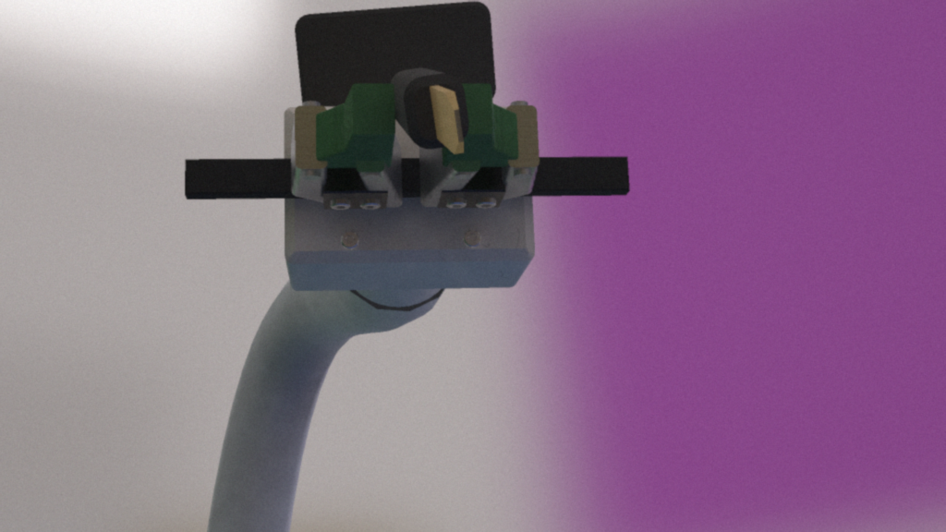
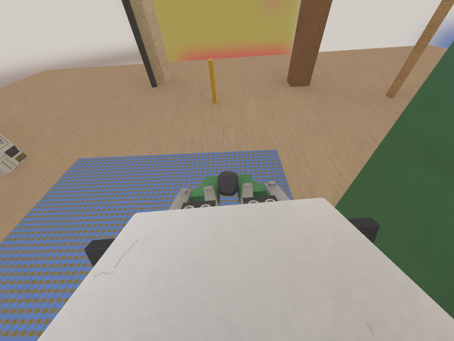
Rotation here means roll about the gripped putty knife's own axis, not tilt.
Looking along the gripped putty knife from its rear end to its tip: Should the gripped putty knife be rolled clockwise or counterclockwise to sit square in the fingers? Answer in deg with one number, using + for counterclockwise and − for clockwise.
+8
